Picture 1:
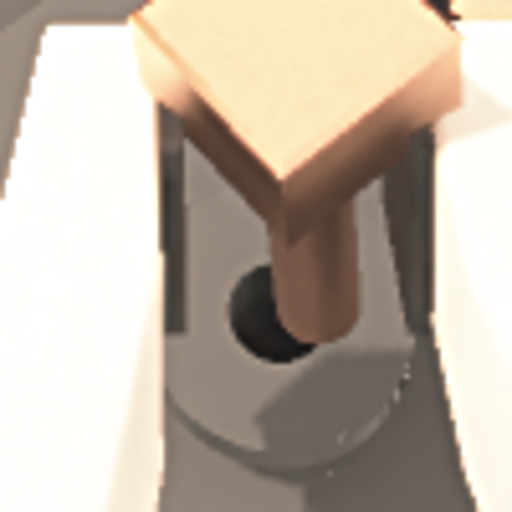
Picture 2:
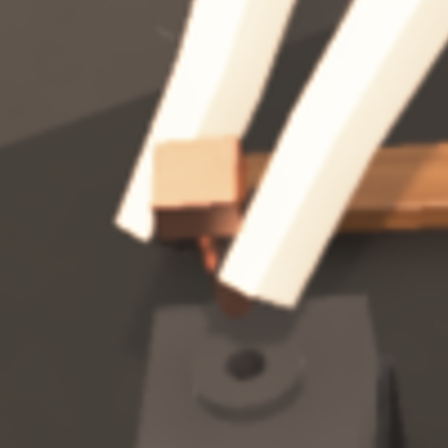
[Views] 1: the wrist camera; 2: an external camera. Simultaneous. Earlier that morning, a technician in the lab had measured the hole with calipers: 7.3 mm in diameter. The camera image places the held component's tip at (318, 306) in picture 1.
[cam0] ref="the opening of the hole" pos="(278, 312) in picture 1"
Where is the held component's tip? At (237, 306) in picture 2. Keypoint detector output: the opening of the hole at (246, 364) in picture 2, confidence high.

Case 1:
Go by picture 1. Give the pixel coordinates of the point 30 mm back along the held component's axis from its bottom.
(298, 78)
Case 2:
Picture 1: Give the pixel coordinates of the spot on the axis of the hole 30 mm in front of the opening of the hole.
(292, 160)
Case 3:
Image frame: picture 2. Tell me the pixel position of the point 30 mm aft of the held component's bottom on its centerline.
(201, 194)
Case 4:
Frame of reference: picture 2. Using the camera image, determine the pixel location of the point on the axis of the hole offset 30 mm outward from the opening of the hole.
(216, 237)
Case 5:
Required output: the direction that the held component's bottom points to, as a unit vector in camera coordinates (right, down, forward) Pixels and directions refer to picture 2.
[0.10, 0.54, 0.84]
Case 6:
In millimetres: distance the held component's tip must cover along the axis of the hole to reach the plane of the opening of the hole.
10.5 mm
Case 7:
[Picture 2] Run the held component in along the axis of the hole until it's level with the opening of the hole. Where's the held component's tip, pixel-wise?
(247, 349)
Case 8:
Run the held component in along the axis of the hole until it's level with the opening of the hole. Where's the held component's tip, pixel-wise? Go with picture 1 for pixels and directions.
(312, 352)
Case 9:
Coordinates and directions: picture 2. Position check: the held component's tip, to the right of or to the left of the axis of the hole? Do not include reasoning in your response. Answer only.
Right
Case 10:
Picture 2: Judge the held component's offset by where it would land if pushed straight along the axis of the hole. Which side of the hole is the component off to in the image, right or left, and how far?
Right, 0.8 mm
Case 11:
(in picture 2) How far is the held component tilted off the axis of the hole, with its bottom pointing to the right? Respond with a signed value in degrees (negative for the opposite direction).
3.1
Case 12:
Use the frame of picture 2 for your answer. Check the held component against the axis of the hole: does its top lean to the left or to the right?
Left
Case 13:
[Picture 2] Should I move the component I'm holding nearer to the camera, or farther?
I should move it nearer.
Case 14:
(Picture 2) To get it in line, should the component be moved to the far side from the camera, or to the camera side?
To the camera side, 3.6 mm.
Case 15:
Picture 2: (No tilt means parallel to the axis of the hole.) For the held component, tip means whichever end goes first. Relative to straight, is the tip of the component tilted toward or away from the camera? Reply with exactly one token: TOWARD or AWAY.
AWAY
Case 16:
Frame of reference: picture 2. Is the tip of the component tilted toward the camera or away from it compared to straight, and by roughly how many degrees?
Away from the camera, 8.1°
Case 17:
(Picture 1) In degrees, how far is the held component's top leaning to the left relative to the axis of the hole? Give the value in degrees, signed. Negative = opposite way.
5.6
